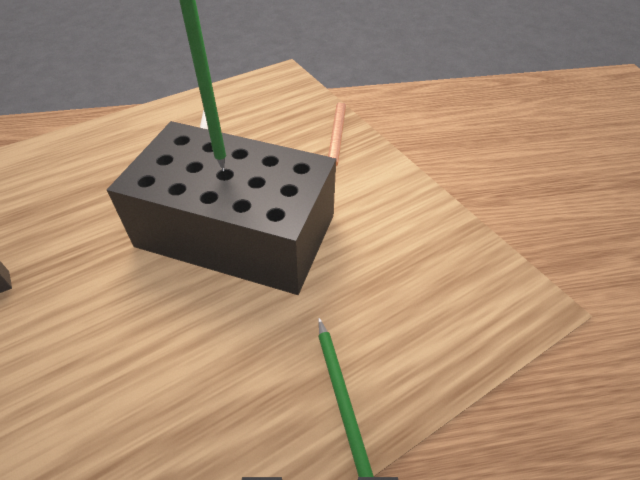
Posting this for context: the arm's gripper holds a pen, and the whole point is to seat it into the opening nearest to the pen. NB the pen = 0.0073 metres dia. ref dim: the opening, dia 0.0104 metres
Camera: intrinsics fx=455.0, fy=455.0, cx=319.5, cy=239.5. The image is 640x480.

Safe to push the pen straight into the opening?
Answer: Yes. It's lined up and straight, so push it straight in.

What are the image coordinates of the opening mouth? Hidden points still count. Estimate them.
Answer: (225, 174)

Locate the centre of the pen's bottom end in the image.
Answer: (223, 170)

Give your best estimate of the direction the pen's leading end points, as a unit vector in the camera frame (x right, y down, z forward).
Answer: [0.00, 0.64, 0.77]

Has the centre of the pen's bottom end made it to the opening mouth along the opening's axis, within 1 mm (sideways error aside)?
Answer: no

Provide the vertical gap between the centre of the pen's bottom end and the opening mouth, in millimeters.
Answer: 2.6

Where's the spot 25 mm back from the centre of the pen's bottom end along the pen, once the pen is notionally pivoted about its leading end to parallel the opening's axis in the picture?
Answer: (217, 138)

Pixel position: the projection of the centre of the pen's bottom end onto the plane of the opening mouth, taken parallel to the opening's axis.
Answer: (224, 173)

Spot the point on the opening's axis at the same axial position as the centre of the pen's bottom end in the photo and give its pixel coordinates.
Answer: (224, 171)
